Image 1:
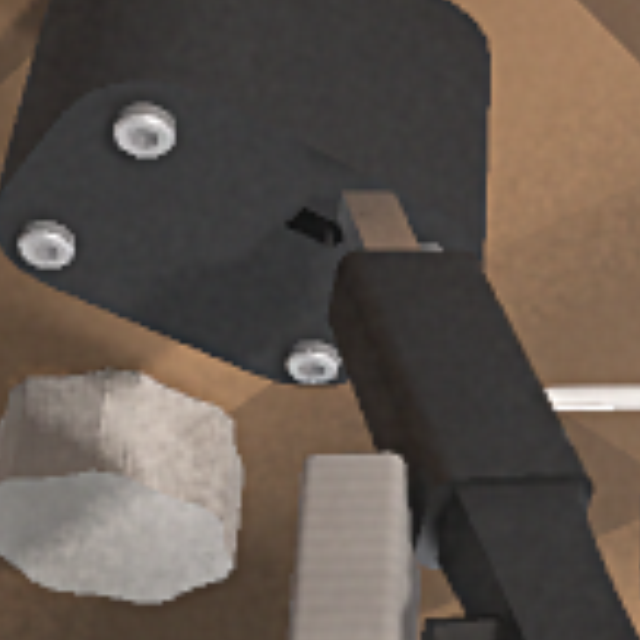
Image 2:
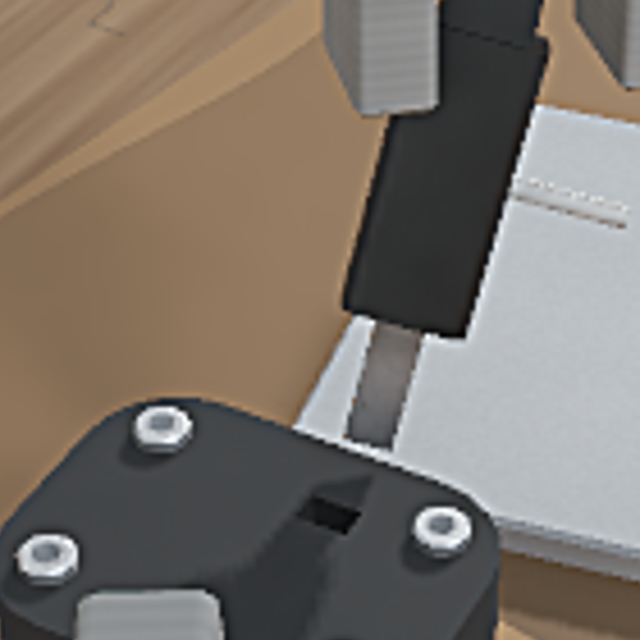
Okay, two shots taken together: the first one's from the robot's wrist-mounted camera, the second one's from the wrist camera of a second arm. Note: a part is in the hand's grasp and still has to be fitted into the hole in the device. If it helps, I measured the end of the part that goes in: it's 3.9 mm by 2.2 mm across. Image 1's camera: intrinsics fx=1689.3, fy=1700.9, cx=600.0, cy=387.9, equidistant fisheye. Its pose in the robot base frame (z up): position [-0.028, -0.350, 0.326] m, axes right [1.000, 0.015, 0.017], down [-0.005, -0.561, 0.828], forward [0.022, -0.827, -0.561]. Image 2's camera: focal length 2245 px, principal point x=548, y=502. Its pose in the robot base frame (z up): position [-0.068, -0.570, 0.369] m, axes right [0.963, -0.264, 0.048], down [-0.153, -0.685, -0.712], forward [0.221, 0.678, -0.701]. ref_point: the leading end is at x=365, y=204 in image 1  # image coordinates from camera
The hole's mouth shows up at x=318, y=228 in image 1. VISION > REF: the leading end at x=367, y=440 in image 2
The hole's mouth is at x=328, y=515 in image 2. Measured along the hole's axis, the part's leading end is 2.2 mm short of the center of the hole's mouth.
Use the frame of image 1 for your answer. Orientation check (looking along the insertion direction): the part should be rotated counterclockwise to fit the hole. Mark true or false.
False
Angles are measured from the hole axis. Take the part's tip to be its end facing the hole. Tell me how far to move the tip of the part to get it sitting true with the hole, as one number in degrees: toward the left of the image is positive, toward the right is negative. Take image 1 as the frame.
-16°
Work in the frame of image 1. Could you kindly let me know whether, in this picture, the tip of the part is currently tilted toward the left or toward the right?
The tip is tilted toward the left.
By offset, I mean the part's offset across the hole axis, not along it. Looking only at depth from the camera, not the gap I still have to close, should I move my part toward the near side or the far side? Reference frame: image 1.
Toward the far side.
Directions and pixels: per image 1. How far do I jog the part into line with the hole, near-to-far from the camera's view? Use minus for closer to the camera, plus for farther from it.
+6 mm
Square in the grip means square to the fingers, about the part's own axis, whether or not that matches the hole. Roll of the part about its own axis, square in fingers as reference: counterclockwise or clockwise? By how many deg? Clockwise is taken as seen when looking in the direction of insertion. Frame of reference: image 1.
Can't tell exactly from this view: probably between 37 degrees clockwise and 7 degrees clockwise. A closer look or another angle would help.
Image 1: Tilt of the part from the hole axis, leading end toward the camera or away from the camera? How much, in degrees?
away, 19 degrees
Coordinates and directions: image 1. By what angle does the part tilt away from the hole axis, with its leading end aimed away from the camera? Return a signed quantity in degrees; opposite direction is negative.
19
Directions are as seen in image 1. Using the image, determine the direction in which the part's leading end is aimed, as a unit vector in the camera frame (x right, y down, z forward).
[-0.34, -0.61, 0.72]
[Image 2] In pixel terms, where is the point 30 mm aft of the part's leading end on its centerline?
x=469, y=81
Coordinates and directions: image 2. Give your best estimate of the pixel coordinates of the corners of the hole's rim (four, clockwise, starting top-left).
x=311, y=494, x=362, y=513, x=345, y=535, x=294, y=516
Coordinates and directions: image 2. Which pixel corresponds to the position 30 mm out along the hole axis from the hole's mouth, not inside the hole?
x=319, y=205
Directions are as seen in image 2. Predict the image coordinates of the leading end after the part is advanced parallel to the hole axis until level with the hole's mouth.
x=368, y=461
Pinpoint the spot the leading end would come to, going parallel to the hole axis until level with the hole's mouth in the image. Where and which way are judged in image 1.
x=367, y=181
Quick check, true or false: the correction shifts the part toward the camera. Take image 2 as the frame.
True
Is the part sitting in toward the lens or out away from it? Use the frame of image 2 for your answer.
out
